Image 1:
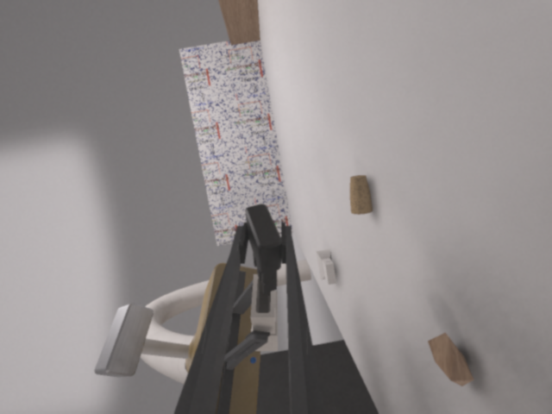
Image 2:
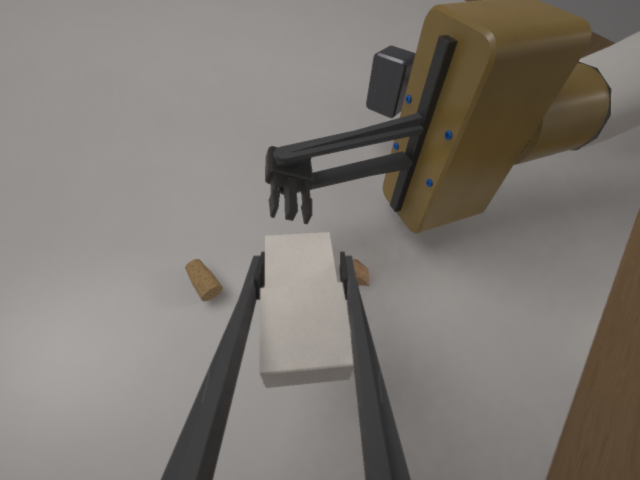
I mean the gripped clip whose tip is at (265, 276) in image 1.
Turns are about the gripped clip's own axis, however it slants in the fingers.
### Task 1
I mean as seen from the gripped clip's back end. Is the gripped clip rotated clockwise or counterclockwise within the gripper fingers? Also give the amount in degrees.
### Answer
Counterclockwise, 20°

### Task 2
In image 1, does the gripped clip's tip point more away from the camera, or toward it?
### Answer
Away

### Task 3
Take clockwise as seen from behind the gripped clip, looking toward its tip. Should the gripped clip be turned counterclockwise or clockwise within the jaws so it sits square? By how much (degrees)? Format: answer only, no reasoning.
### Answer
Clockwise, 20°
